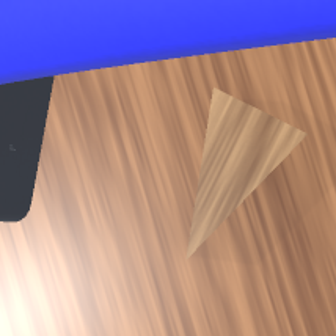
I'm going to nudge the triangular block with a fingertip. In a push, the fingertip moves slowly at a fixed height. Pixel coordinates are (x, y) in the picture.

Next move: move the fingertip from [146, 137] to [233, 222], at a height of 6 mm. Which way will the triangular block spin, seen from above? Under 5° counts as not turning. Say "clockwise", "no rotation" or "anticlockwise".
anticlockwise
